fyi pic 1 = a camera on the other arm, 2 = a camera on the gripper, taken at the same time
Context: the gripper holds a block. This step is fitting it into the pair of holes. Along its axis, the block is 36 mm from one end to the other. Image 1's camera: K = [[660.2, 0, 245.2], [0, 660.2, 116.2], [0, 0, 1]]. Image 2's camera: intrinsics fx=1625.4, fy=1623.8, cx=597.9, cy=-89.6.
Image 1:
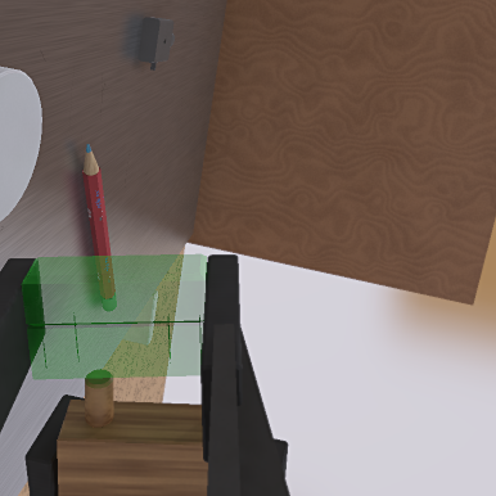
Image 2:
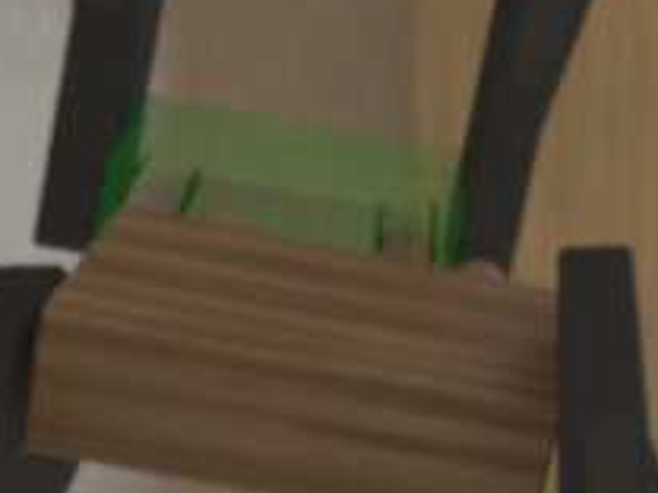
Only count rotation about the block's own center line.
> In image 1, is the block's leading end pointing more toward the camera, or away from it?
Toward
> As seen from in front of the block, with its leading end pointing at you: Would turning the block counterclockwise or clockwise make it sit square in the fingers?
Clockwise
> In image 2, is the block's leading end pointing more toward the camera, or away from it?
Away
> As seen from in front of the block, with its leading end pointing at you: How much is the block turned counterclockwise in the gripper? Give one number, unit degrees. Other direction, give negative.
13.7
